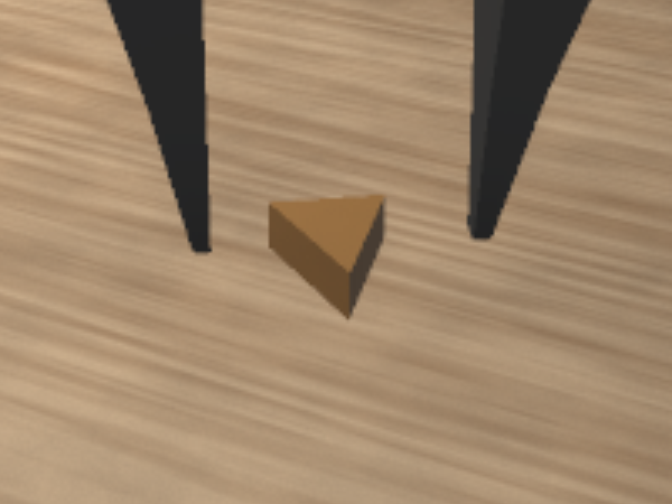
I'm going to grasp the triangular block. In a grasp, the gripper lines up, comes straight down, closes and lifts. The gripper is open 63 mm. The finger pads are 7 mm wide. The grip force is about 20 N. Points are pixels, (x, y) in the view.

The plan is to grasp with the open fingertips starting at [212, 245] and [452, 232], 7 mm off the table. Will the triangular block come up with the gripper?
Yes
